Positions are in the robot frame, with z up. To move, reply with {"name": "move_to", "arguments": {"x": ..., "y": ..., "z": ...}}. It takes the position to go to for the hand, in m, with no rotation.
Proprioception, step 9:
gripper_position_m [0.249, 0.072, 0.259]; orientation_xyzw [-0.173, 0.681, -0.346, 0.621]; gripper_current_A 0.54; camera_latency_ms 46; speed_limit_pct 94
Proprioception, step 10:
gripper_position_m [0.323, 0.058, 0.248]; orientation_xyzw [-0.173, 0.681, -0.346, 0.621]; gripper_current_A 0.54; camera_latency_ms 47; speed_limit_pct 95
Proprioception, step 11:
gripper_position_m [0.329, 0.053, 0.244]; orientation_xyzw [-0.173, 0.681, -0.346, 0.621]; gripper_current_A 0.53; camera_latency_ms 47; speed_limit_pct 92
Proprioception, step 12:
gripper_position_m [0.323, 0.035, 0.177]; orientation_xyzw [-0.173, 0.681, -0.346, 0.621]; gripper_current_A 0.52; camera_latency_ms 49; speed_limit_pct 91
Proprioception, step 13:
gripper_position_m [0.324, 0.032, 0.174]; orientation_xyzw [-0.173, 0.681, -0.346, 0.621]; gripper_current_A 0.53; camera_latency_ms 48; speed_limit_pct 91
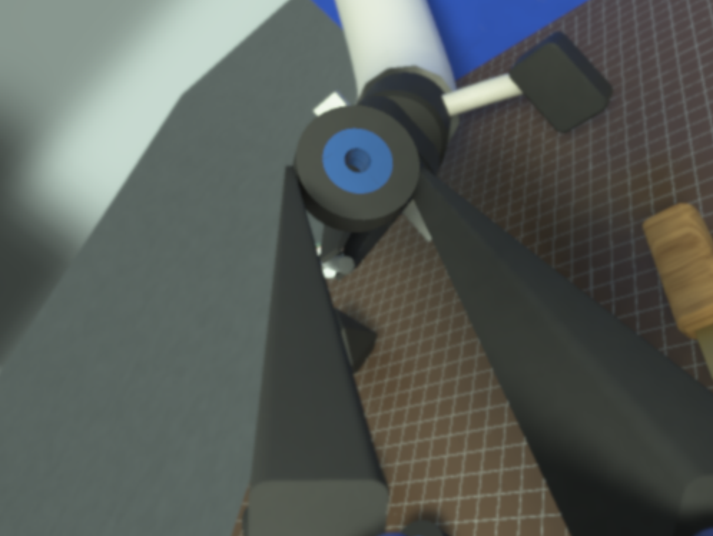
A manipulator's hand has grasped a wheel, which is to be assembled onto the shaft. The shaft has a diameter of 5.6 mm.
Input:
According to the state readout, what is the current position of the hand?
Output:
[0.324, 0.032, 0.174]
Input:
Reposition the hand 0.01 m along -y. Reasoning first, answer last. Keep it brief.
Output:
Now at [0.324, 0.032, 0.174]
Move by [0.000, -0.010, 0.000]
x: 0.324 + 0.000 = 0.324
y: 0.032 - 0.010 = 0.022
z: 0.174 + 0.000 = 0.174
Answer: {"name": "move_to", "arguments": {"x": 0.324, "y": 0.022, "z": 0.174}}
